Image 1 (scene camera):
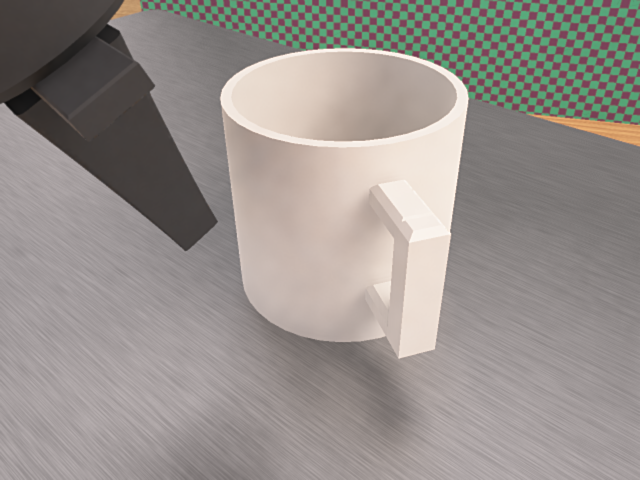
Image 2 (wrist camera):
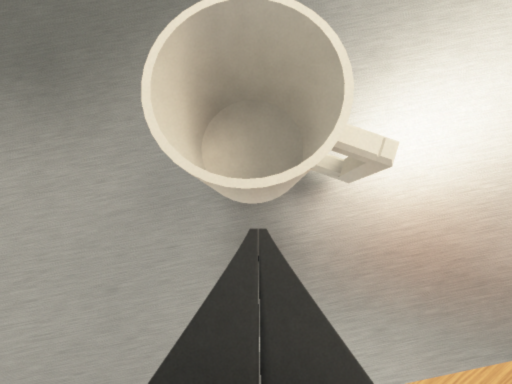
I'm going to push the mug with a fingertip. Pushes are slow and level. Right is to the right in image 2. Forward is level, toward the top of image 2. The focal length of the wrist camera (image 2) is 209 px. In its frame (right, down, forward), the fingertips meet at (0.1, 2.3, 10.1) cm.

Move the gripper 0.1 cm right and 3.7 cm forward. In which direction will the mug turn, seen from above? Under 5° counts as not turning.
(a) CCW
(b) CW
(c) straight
c

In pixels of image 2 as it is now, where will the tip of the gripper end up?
(259, 165)

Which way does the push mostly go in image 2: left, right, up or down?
up

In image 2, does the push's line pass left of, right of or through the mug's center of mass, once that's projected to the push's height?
Through it

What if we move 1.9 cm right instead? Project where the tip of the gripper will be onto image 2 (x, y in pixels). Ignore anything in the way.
(297, 239)

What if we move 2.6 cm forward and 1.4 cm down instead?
(258, 189)

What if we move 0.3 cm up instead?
(258, 240)
